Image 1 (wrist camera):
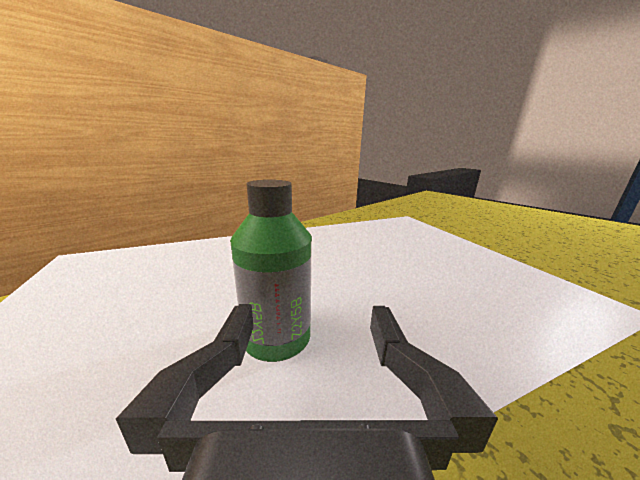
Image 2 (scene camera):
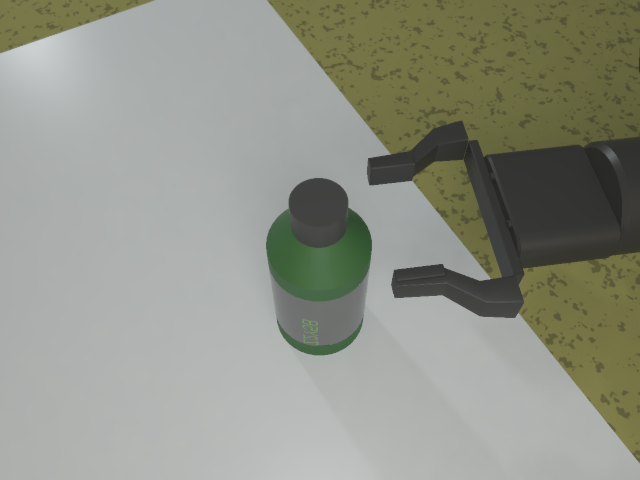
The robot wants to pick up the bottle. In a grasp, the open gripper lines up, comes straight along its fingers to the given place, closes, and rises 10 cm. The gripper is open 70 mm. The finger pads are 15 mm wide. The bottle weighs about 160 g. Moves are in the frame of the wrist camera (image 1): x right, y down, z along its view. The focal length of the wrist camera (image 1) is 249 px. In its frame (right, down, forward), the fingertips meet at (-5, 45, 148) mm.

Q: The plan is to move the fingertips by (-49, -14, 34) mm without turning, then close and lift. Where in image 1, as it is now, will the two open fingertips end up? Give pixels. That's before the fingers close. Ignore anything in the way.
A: (197, 282) and (294, 283)

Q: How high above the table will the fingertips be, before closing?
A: 50 mm

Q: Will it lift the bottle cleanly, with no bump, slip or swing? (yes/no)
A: no

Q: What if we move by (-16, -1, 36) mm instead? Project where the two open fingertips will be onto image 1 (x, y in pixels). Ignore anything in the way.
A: (244, 299) and (339, 300)

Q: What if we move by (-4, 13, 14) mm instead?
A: (252, 329) and (360, 330)

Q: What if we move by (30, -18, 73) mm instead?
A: (308, 270) and (387, 271)

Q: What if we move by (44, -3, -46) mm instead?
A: (330, 344) and (500, 345)
